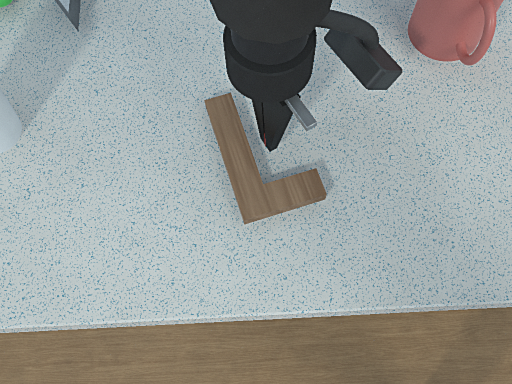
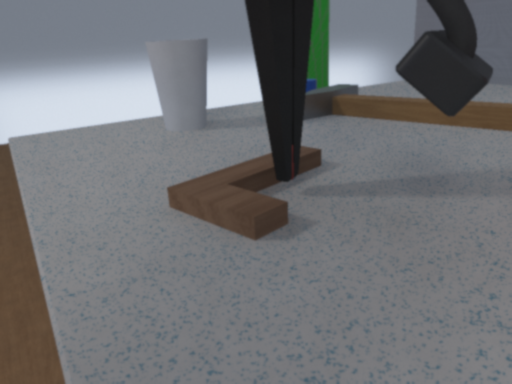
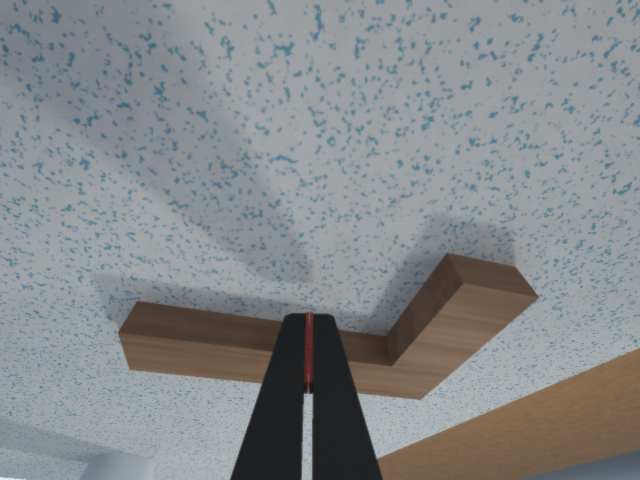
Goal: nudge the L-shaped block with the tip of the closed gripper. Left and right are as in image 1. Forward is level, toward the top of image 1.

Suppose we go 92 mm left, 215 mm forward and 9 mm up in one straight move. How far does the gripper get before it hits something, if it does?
All the way
